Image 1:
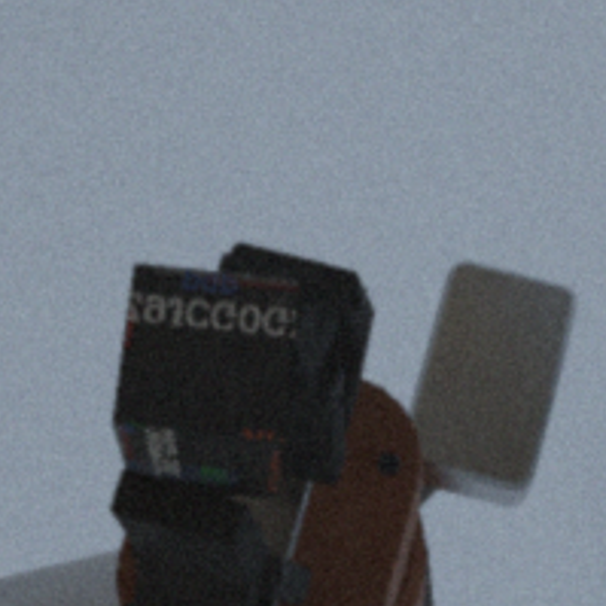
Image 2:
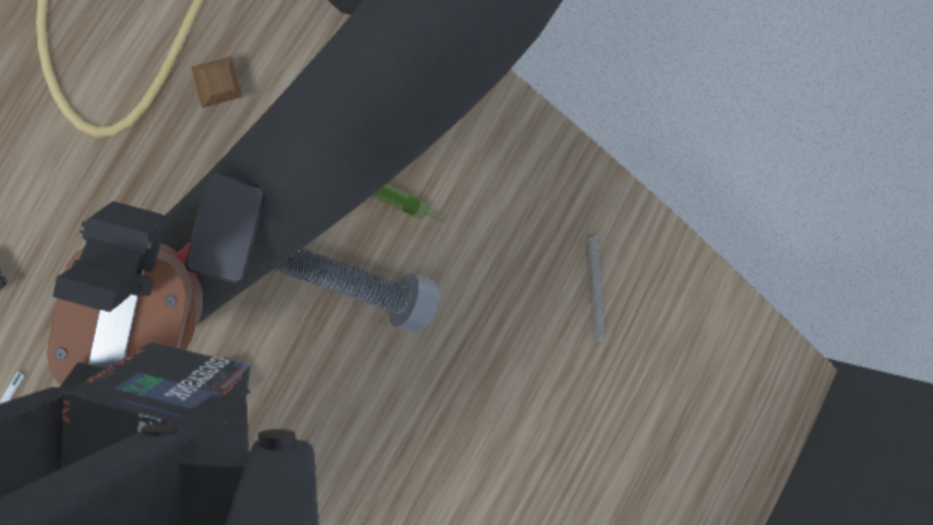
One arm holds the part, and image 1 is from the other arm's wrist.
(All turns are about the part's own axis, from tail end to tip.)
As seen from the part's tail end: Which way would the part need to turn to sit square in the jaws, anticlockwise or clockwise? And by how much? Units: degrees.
Anticlockwise, 11°
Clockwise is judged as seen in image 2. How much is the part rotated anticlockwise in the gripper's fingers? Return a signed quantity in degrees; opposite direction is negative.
-11
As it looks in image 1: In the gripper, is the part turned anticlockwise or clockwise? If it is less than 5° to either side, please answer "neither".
Anticlockwise
